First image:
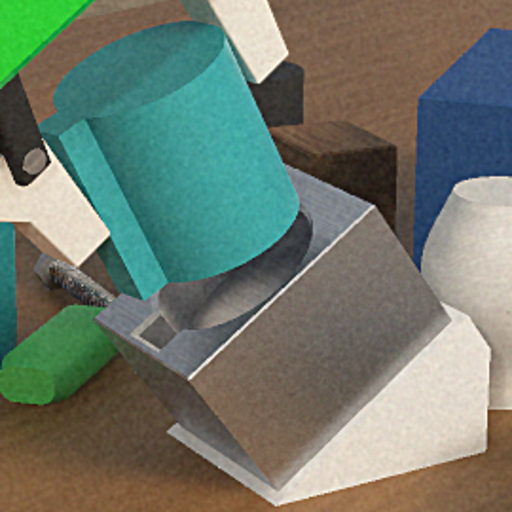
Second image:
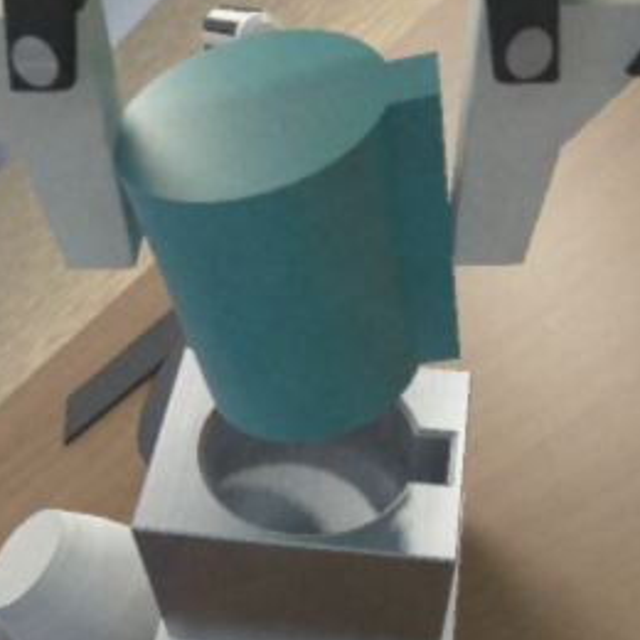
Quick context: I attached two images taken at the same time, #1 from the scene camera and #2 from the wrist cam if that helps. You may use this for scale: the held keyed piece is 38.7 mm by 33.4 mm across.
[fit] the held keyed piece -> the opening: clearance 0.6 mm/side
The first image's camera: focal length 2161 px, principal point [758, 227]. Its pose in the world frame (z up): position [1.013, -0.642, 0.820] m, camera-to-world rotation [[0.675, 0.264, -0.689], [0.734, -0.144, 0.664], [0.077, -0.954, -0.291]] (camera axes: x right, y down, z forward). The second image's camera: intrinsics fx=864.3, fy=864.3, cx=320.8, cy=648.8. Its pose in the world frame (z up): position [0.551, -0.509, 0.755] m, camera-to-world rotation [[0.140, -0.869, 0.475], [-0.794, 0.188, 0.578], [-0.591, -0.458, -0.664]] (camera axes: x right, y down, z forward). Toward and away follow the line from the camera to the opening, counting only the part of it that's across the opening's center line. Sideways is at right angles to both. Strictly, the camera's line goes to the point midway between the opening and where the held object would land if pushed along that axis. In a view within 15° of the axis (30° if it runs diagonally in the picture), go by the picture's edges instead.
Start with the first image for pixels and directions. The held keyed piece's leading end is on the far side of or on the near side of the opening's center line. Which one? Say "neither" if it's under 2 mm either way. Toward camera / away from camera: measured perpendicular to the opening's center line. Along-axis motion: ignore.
Near side
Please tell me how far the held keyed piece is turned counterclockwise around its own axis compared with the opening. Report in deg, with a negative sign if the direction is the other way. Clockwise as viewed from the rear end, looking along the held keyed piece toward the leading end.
7
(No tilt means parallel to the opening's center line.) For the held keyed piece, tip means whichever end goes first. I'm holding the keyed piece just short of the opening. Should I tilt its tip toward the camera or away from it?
Away from the camera.
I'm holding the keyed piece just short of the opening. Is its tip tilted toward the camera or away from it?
Toward the camera.
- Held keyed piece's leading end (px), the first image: [217, 230]
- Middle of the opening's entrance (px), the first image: [231, 262]
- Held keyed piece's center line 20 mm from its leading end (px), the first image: [176, 145]
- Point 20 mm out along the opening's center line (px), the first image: [179, 191]
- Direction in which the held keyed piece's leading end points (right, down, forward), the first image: [0.25, 0.80, 0.54]
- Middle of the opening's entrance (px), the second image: [309, 445]
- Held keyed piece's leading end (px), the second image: [313, 359]
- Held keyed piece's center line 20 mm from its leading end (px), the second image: [283, 243]
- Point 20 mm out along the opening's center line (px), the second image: [304, 347]
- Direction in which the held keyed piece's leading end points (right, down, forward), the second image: [0.19, 0.48, 0.85]
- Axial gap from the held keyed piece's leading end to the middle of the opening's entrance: 0.0118 m
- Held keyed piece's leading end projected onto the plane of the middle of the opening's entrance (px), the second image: [315, 414]
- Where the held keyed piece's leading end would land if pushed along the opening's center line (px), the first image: [248, 271]
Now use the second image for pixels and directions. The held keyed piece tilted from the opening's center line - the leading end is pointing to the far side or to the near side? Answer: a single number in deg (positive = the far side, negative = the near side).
-1
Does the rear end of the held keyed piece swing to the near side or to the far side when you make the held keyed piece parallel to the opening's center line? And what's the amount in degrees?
1° to the near side
